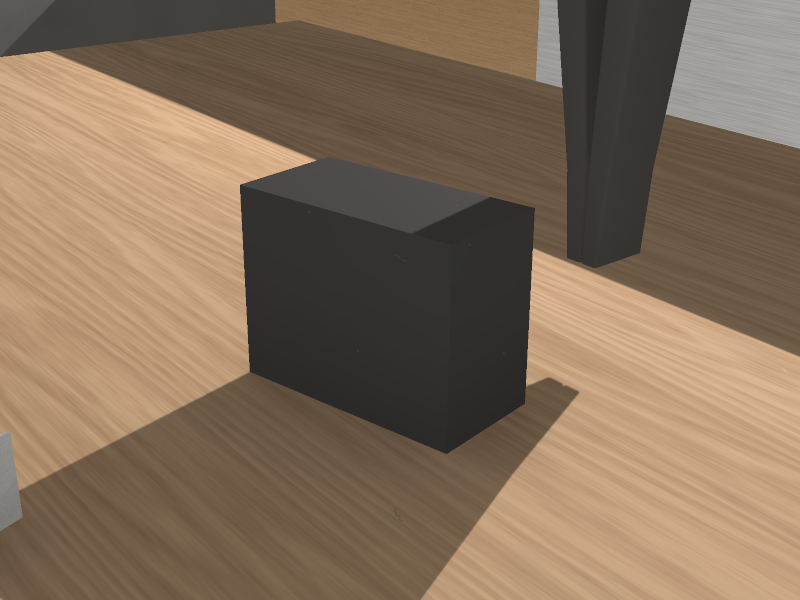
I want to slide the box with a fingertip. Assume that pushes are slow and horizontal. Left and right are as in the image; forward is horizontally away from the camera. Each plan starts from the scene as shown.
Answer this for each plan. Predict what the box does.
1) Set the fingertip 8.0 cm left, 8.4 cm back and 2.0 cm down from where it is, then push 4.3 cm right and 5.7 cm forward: It slides, and turns counterclockwise by about 55° (seen from above).
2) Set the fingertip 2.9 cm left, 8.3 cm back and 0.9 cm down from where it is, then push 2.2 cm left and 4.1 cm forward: It slides along with almost no turn.
